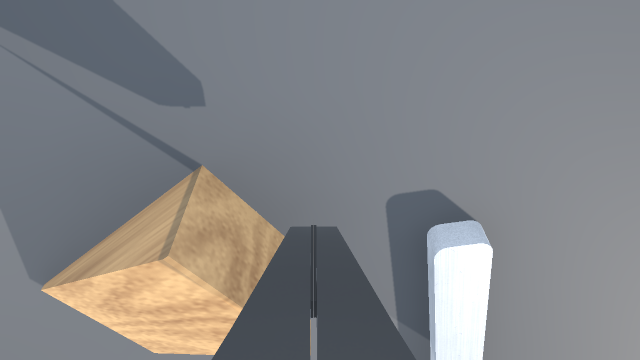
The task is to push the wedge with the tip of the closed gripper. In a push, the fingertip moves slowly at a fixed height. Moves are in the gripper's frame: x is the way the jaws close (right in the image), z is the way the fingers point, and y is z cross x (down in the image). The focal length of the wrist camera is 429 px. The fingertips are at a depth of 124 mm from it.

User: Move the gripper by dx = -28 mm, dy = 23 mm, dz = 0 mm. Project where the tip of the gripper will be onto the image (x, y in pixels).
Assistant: (224, 286)

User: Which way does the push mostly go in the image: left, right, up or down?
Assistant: left

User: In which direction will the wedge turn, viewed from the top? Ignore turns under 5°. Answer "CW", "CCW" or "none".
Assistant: none
